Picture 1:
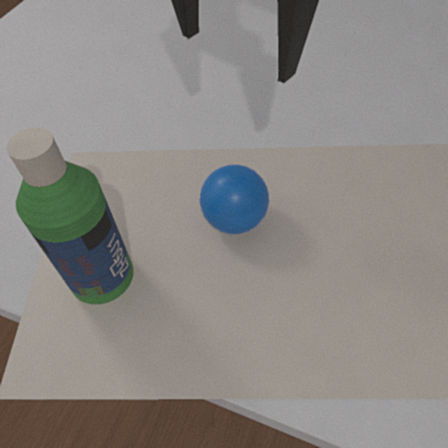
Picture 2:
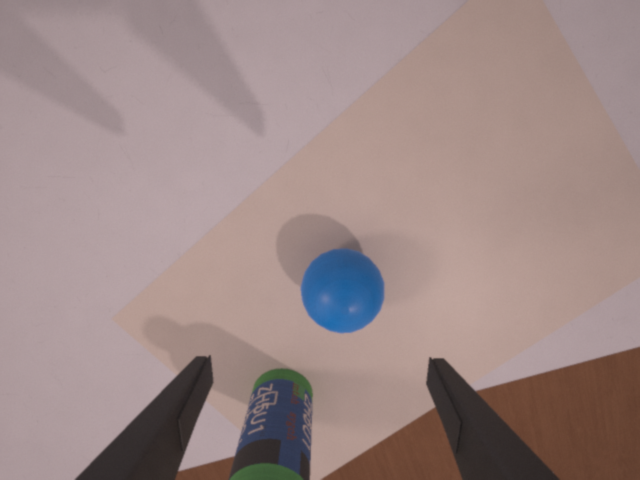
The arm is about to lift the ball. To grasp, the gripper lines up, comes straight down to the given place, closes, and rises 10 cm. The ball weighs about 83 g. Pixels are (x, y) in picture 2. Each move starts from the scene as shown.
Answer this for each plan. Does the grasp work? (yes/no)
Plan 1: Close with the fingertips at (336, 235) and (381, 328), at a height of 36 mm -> yes
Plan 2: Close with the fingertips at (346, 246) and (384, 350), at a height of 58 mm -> no
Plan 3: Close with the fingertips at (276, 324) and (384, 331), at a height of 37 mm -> no
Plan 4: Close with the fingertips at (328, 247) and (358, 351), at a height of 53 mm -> no
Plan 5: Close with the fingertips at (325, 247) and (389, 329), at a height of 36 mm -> yes
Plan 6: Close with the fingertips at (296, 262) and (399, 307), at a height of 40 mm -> yes
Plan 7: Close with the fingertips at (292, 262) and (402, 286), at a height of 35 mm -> yes
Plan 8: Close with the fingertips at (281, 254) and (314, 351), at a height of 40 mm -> no
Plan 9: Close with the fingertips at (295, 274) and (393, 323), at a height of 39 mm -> yes
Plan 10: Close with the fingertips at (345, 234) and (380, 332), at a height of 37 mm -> yes
